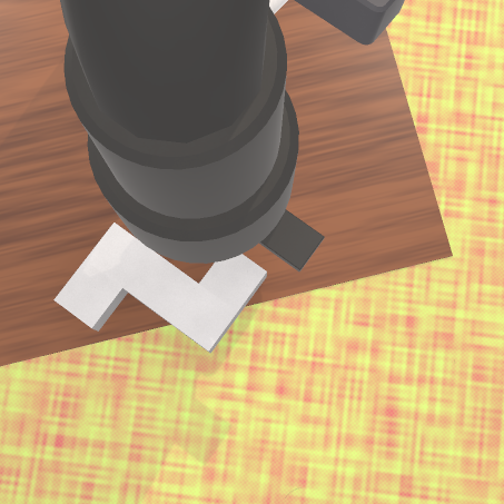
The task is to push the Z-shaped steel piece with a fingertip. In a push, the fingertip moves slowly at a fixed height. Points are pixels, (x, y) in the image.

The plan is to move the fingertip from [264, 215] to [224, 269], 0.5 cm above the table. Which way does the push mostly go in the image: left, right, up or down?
down

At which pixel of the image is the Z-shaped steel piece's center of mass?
[162, 288]

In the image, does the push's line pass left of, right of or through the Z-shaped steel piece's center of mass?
Right of it

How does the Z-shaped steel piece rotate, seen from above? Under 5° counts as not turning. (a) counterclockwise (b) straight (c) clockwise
c
